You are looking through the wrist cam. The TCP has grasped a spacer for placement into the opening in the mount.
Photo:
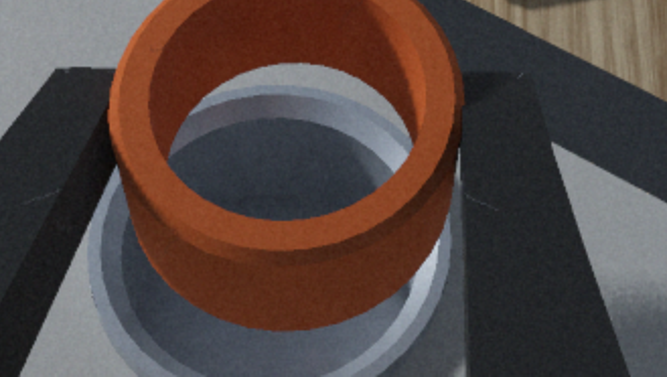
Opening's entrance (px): (271, 232)
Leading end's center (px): (292, 171)
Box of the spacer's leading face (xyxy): [128, 34, 451, 330]
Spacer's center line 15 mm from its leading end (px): (288, 95)
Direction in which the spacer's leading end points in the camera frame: [-0.05, 0.63, 0.77]
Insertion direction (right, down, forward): [-0.07, 0.70, 0.71]
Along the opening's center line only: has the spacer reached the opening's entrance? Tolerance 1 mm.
No
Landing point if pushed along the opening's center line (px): (292, 262)
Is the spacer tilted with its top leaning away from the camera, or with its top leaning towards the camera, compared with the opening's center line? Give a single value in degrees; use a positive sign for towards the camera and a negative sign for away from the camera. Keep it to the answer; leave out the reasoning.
5
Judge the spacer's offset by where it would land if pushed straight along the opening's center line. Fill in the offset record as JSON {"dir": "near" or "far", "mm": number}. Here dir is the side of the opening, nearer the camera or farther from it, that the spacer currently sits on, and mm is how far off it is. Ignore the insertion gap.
{"dir": "near", "mm": 3.7}
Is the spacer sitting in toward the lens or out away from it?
in
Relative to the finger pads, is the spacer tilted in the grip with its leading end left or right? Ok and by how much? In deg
Left, 3°
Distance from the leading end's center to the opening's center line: 4.3 mm
